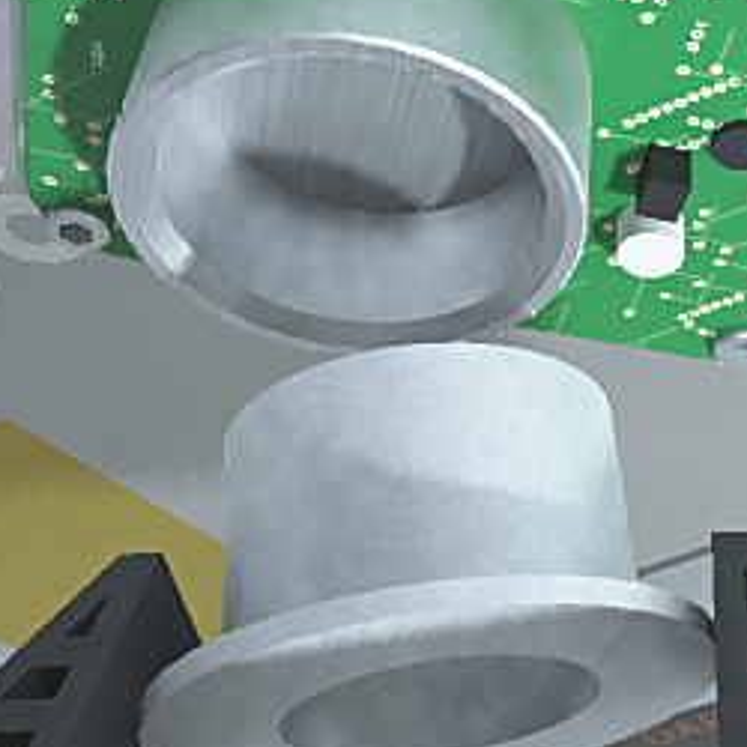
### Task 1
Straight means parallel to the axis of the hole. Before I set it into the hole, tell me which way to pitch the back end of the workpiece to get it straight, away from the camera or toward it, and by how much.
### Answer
Toward the camera by 7°

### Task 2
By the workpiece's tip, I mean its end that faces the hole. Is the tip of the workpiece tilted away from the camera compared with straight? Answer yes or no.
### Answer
no

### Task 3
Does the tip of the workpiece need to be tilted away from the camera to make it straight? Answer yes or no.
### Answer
yes

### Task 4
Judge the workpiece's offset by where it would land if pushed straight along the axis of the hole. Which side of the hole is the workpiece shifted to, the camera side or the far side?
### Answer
The far side, 11.1 mm.

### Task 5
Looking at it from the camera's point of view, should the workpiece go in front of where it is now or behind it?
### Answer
front

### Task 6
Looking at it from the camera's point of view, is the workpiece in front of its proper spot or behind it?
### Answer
behind

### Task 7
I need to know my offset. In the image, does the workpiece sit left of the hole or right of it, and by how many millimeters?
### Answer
Right of it, 8.6 mm

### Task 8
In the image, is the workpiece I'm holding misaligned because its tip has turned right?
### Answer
No

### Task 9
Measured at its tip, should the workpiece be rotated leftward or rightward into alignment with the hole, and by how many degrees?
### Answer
Rightward, 10°
